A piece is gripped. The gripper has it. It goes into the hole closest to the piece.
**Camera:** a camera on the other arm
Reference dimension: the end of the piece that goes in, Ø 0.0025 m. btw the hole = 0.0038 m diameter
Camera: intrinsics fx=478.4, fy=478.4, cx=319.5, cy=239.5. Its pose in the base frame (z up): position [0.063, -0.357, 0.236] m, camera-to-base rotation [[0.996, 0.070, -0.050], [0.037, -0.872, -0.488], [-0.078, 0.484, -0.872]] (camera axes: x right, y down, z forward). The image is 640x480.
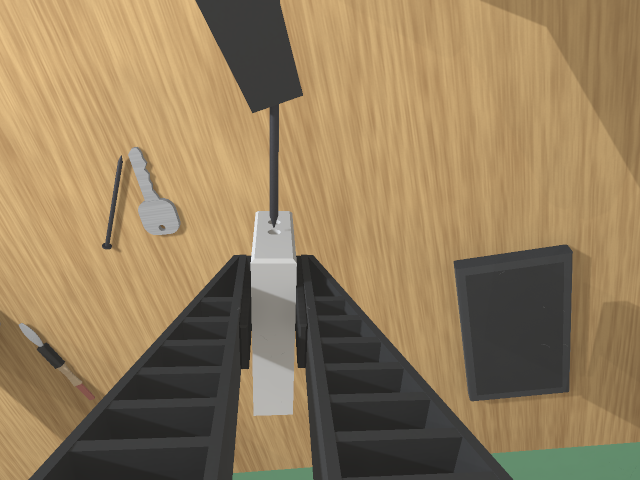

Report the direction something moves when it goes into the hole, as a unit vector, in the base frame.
[0.00, -1.00, 0.08]

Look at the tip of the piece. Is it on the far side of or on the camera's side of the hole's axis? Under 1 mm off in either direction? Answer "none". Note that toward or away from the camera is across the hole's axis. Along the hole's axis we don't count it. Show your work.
Tip at (273, 227), hole at (274, 232)
Gap along the axis ≈ 1.4 mm
Pushed straight in, it lands at (273, 232)
Its miss has a component of 0.0 px towards the camera
Scale that way ≈ 1.39 px/mm
Offset = 0.0 / 1.39 = 0.0 mm
Final answer: none

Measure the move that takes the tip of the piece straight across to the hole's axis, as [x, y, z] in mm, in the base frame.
[0.1, 0.0, 0.0]

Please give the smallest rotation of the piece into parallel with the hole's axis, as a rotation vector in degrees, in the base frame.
[0, 0, 0]

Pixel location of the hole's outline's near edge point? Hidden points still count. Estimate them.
(274, 234)

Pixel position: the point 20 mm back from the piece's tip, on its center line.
(274, 159)

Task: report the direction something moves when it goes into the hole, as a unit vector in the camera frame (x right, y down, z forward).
[-0.04, 0.91, 0.41]

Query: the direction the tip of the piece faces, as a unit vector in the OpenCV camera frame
[-0.04, 0.91, 0.41]

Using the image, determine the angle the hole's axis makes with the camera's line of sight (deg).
66
